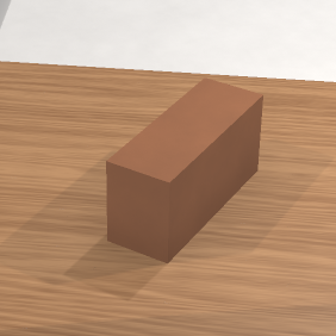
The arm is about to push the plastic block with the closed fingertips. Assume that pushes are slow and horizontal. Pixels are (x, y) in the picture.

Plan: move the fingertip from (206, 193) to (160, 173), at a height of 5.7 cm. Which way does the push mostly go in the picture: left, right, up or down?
left

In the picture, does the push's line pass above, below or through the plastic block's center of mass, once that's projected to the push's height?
Below it

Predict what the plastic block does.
It slides, and turns clockwise by about 20° (seen from above).
